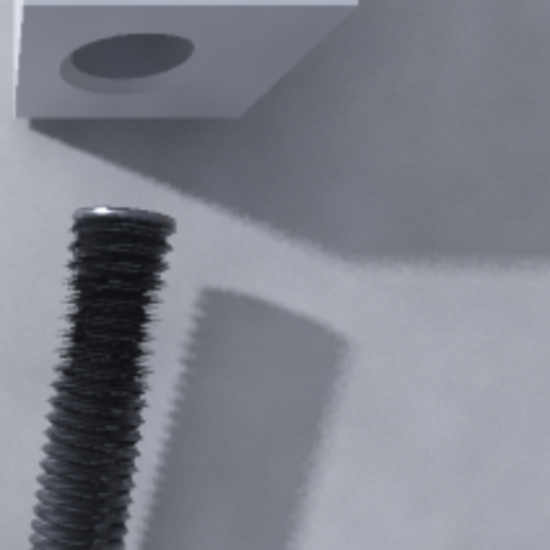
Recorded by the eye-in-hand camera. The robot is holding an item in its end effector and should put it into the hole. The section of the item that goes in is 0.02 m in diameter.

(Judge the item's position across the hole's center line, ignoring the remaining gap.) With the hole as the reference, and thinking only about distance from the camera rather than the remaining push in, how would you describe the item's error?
Further from the camera than the target
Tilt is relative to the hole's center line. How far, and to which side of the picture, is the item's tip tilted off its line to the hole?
7° to the right
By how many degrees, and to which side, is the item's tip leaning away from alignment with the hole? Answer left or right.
7 degrees, right
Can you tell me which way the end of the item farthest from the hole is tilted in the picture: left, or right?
Left
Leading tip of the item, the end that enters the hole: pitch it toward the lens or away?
Away
